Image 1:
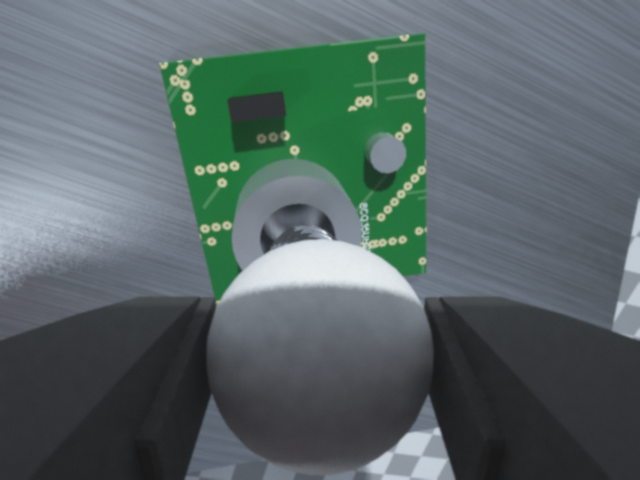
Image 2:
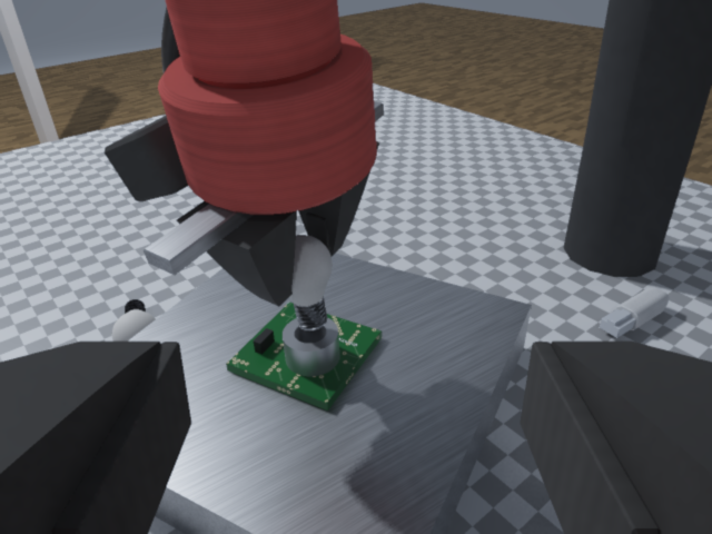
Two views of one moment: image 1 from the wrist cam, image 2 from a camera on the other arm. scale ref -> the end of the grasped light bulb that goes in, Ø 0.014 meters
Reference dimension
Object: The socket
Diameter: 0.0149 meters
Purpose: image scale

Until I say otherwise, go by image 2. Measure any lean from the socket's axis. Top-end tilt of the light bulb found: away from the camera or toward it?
The top end is tilted 2° away from the camera.
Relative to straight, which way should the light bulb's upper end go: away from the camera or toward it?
Its upper end should go toward the camera.
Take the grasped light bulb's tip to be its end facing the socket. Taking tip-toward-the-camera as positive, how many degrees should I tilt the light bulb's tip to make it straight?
-2 degrees
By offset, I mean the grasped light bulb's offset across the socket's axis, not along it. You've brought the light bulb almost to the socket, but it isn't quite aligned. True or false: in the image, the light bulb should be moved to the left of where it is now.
True
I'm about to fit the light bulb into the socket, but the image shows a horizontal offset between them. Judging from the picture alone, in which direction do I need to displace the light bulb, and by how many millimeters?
Left, 1.6 mm.
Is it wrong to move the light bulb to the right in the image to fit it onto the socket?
Yes
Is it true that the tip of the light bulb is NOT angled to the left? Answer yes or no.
yes
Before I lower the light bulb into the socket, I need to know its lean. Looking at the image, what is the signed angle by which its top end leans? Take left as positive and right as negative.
5°
